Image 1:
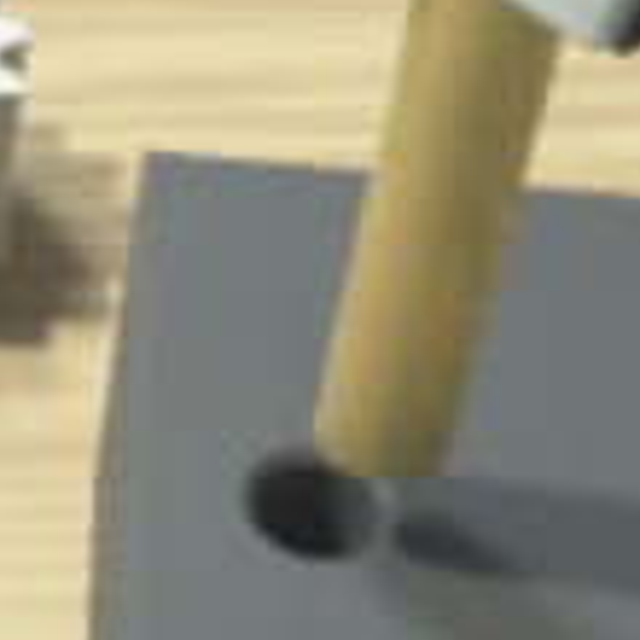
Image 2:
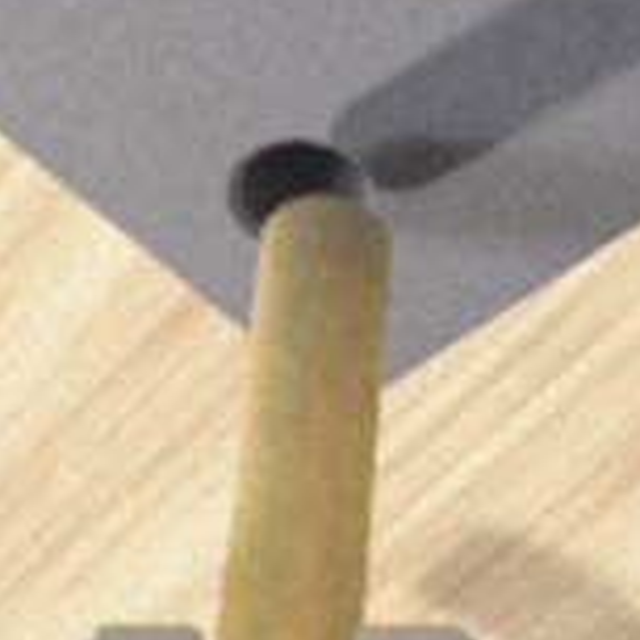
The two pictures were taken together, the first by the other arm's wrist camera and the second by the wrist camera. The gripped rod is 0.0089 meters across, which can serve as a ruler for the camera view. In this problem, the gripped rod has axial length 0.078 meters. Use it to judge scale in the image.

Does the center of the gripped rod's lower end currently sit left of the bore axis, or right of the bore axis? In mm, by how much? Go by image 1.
2.9 mm right

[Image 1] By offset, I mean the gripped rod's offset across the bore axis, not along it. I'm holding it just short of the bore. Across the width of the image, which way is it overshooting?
To the right.

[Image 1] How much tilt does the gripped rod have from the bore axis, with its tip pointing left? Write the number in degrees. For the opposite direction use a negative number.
0

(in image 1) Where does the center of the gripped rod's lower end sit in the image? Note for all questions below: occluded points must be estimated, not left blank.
(381, 440)

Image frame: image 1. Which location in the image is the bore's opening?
(319, 503)

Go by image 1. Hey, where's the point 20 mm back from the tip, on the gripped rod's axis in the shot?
(440, 207)

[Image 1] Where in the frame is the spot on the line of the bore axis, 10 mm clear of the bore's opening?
(344, 397)

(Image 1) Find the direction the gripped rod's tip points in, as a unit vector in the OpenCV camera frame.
[-0.07, 0.59, 0.81]

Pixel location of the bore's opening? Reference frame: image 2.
(301, 197)

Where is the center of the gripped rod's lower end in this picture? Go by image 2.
(327, 240)

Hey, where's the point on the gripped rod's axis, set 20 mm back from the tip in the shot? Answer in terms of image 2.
(308, 447)

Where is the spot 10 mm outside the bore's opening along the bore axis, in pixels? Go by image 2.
(291, 293)

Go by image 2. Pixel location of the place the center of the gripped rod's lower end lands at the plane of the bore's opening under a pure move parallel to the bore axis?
(333, 178)

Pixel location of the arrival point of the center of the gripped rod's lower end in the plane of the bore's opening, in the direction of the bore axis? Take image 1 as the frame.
(363, 509)
